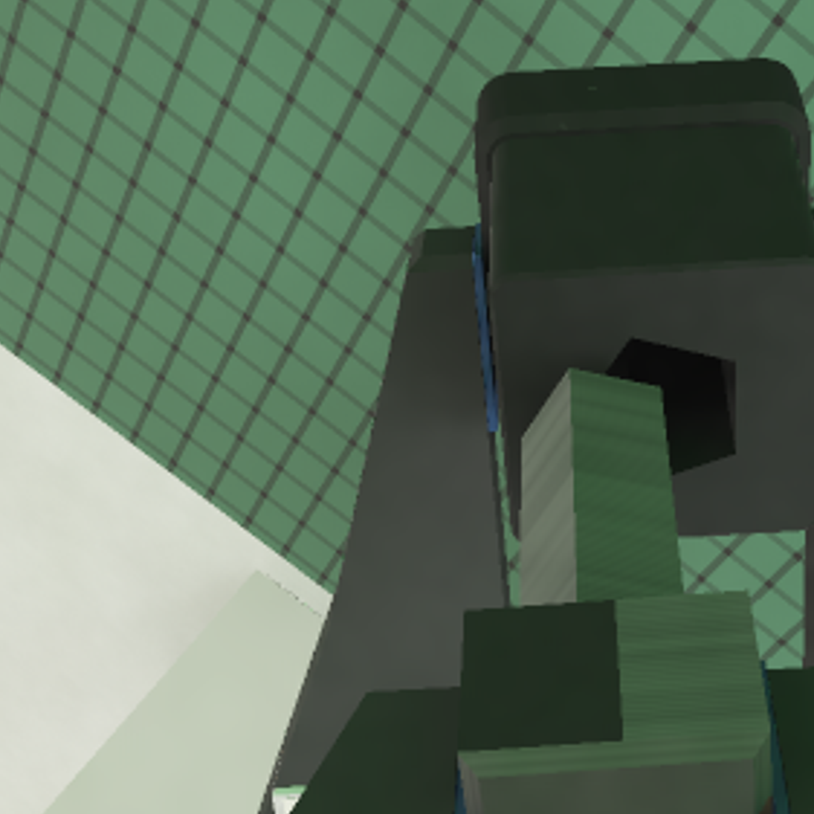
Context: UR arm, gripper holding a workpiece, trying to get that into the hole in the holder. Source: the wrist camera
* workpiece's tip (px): (599, 433)
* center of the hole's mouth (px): (662, 412)
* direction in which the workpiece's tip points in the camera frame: [-0.04, -0.64, 0.77]
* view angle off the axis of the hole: 31.9°
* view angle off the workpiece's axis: 30.1°
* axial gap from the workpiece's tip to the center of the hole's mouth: 2.3 mm
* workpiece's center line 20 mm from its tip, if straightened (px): (608, 598)
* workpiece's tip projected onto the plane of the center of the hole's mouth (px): (598, 416)

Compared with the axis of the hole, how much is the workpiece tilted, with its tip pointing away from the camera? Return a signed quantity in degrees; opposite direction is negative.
2.2

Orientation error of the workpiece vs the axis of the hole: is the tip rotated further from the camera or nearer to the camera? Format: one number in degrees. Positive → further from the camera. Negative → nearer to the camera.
2.2

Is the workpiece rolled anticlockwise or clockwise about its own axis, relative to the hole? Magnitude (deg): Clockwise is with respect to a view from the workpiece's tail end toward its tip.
1.1° anticlockwise
